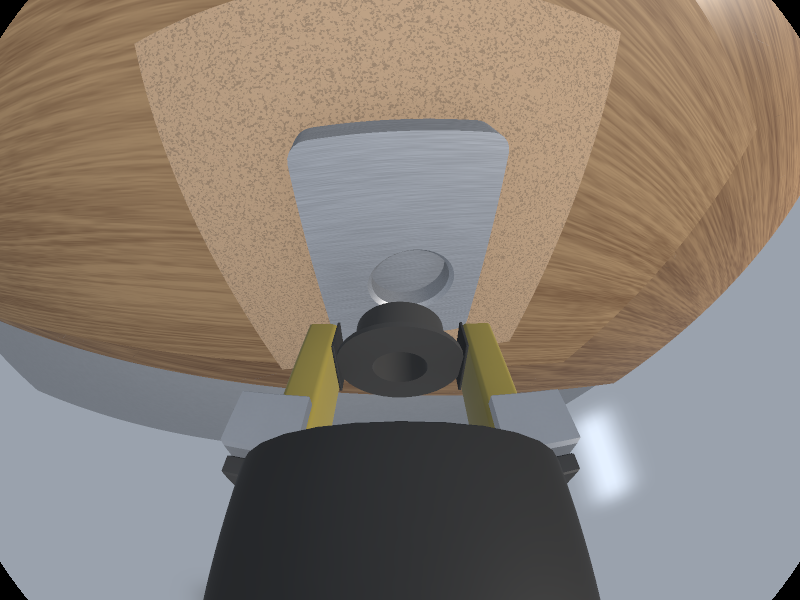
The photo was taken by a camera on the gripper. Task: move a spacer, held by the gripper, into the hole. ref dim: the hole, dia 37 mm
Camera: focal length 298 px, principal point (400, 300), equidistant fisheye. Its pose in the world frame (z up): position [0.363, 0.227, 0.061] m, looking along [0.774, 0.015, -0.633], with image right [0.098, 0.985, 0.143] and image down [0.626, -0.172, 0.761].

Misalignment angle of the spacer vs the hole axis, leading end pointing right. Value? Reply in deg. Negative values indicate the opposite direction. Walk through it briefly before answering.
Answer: Leading end at (399, 332)
10 mm back along its center line: (400, 352)
If it were straight, that would be at (403, 353)
The difference has a component of 3.1 px left
At about 2.55 px/mm, that's 3.1 / 2.55 = 1.2 mm
Its rear end leans asin(1.2 / 10) = 7° that way, so its leading end points right
So: 7
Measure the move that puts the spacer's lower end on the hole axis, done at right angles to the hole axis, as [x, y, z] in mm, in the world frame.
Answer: [-0.4, 9.2, 0.0]
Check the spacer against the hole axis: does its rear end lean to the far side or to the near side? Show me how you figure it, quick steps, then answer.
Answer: Leading end at (399, 332)
10 mm back along its center line: (400, 352)
If it were straight, that would be at (403, 353)
The difference has a component of 1.6 px to the near side
At about 1.24 px/mm, that's 1.6 / 1.24 = 1.3 mm
Its rear end leans asin(1.3 / 10) = 7° that way, so its leading end points to the far side
So: Near side
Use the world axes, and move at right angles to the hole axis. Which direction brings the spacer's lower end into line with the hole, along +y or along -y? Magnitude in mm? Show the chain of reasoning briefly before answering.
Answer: Move right ≈ 9.2 mm, along [-0.04, 1.00, 0.00]
Move to the far side ≈ 0.0 mm, along [1.00, 0.04, 0.00]
y: 9.2 × 1.0 + 0.0 × 0.04 = 9.2 mm
So: +y, 9.2 mm
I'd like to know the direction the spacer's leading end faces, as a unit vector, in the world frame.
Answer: [0.12, 0.13, -0.98]
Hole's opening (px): (411, 283)
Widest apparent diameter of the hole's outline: 79 px
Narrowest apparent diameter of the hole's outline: 53 px
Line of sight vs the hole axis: 48°
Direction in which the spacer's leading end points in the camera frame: [0.00, -0.69, 0.72]
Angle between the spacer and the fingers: 13°
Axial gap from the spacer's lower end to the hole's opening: 25.5 mm
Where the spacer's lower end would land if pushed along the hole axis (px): (392, 287)
